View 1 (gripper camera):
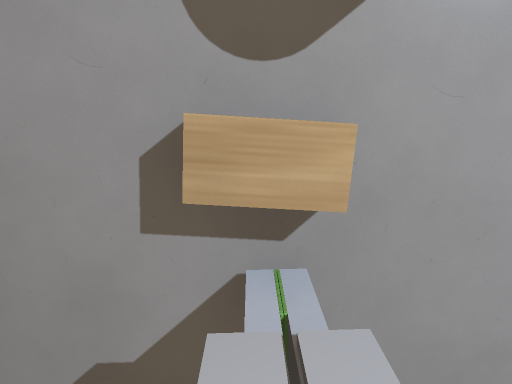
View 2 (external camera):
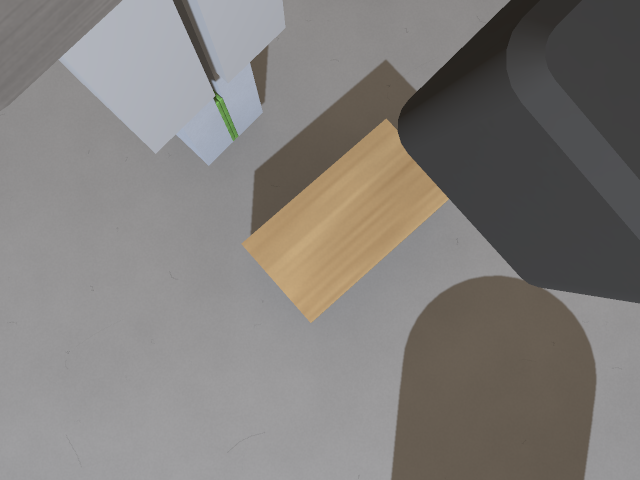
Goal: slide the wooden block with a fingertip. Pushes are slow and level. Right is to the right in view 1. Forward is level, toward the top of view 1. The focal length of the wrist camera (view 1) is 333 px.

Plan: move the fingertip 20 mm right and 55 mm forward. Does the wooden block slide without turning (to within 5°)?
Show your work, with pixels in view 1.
The push goes from [276, 291] to [324, 176].
In view 1, it goes mostly up.
The center of mass is at [266, 160].
The push's line passes right of the center of mass.
Pushing up, right of the center of mass, turns it counterclockwise.
Answer: No.

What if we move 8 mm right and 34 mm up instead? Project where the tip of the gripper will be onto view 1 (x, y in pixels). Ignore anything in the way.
[303, 338]

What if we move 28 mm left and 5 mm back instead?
[217, 302]
